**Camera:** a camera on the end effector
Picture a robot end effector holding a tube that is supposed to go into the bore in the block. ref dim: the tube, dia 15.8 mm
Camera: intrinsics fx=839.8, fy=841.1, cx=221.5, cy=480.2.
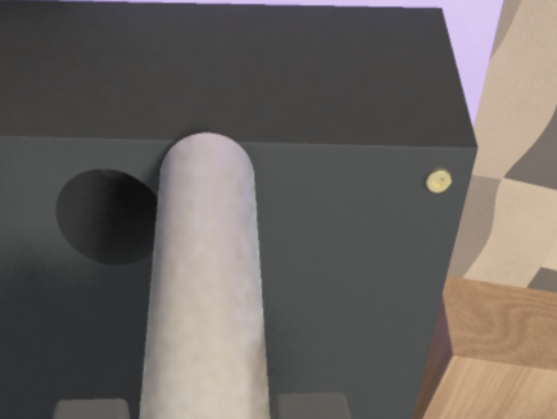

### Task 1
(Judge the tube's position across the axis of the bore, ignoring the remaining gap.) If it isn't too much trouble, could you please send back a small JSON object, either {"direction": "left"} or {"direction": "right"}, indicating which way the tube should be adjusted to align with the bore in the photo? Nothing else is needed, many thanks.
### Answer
{"direction": "left"}

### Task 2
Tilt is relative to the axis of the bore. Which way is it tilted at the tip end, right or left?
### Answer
left

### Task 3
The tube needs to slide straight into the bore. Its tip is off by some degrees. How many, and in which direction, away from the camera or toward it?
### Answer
4 degrees, away from the camera.

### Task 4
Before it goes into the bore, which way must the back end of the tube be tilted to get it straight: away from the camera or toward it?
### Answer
The back end must be tilted 4° away from the camera.

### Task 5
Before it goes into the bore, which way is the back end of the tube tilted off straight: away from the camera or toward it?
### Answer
The back end is tilted 4° toward the camera.

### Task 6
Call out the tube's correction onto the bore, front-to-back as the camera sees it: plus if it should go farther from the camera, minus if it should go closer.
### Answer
+14 mm
